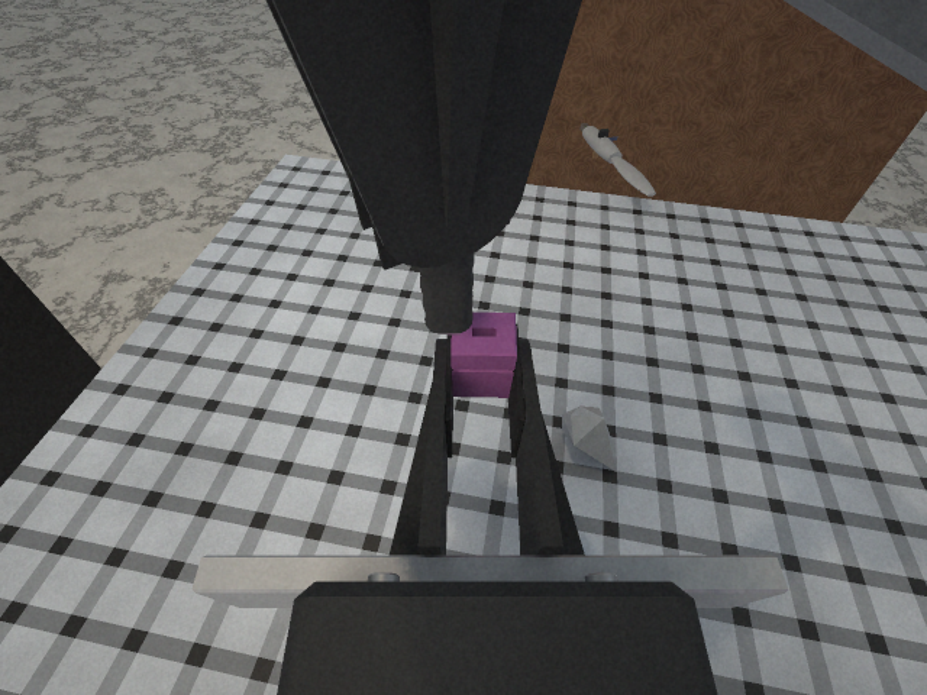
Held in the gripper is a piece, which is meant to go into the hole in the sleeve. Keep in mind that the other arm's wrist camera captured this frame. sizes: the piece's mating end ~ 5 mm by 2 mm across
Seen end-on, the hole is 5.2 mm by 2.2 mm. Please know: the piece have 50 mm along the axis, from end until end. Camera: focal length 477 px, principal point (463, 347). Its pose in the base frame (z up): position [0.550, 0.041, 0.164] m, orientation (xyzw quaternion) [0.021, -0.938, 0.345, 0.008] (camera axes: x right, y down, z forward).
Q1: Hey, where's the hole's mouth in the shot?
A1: (484, 332)

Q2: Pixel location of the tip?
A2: (449, 331)

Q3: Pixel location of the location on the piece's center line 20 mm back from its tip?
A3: (446, 273)

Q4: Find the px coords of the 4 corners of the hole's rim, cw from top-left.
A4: (472, 327), (496, 328), (496, 336), (472, 336)

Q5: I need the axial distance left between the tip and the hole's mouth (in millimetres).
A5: 0.2 mm

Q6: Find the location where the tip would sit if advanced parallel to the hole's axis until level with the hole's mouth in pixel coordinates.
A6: (449, 331)

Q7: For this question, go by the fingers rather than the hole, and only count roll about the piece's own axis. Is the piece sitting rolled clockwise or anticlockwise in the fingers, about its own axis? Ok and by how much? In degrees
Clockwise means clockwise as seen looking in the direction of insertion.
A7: Clockwise, 27.9°

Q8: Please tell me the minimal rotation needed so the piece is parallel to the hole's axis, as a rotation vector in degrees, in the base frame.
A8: [0, 0, 0]

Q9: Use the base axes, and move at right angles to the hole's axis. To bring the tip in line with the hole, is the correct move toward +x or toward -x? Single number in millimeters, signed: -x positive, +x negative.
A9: +7.5

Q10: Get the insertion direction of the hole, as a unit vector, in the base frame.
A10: [-0.02, -0.19, -0.98]

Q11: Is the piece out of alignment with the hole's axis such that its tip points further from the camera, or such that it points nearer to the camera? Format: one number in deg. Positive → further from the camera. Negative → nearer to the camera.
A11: 0.0

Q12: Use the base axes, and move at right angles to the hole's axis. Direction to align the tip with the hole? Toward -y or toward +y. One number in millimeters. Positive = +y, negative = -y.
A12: 0.0
